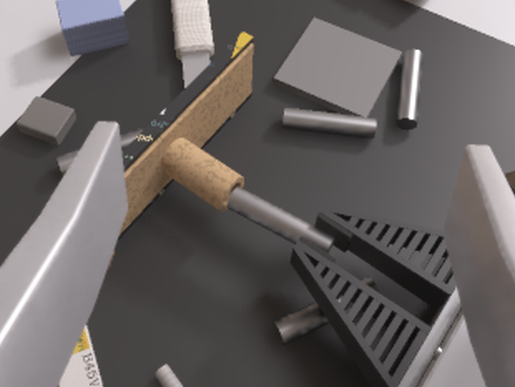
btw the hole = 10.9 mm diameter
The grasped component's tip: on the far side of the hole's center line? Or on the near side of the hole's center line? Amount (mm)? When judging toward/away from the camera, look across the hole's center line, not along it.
Hard to tell from this view: somewhere between 8.0 mm to the near side and 3.0 mm to the far side. I'd look again from closer, or from another side.
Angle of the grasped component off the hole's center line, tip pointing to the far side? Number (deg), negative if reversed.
-1.2
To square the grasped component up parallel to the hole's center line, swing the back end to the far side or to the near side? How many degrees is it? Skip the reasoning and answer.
Near side, 1.2°
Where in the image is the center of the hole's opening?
[232, 194]
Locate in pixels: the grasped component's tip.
[233, 197]
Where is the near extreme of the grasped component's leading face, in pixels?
[230, 195]
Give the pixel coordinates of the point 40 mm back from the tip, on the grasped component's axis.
[315, 241]
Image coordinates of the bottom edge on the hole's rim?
[225, 204]
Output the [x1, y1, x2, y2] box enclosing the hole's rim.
[224, 183, 239, 204]
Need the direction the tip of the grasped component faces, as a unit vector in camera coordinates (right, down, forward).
[-0.85, -0.42, 0.31]
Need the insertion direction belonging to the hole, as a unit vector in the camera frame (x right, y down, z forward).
[-0.80, -0.50, 0.34]
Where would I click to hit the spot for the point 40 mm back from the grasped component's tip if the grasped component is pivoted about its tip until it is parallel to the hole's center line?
[310, 249]
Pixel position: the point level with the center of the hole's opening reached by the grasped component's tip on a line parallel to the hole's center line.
[229, 195]
